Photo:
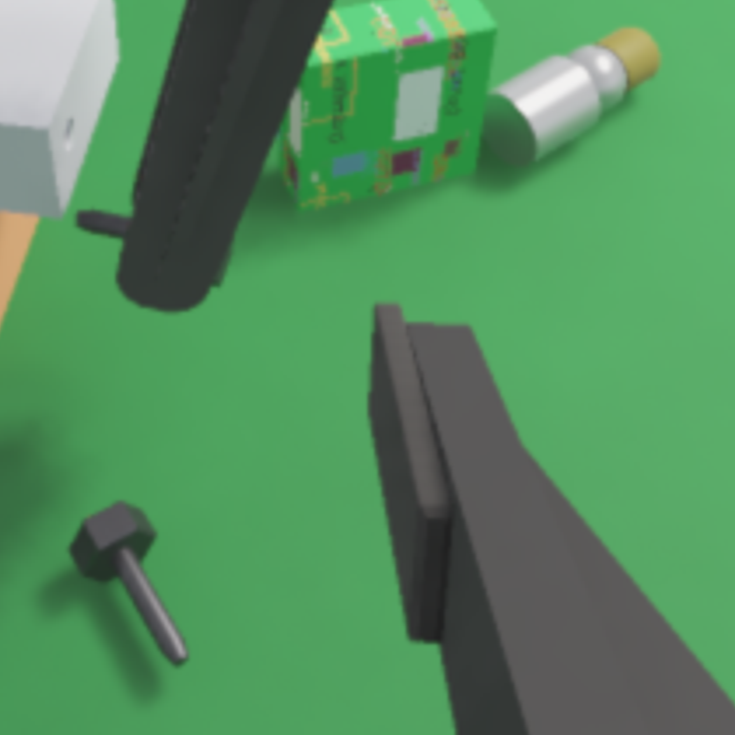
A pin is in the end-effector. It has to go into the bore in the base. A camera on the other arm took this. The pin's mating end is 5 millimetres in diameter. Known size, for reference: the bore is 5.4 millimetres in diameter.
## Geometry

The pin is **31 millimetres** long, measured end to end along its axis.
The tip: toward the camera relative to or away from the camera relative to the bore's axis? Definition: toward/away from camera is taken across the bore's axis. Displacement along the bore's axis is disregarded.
away
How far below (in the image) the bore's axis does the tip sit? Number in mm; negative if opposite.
+16.3
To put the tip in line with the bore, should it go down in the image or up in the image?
up
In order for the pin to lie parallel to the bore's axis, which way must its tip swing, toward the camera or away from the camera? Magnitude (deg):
Can't tell exactly from this view: probably between 29° toward and 4° away. I'd look again from closer, or from another side.
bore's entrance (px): (69, 133)
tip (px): (77, 218)
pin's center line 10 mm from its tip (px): (124, 227)
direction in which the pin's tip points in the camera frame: [-0.96, -0.17, 0.24]
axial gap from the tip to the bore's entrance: 0.3 mm
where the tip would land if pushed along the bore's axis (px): (76, 218)
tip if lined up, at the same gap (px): (71, 134)
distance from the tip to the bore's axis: 21.2 mm
